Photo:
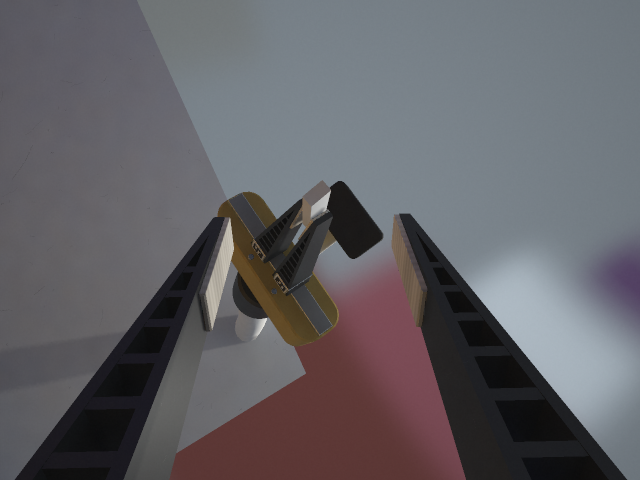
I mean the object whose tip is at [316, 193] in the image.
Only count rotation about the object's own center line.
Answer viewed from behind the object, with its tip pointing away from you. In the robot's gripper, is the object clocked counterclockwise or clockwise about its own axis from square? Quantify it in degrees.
6.1° clockwise
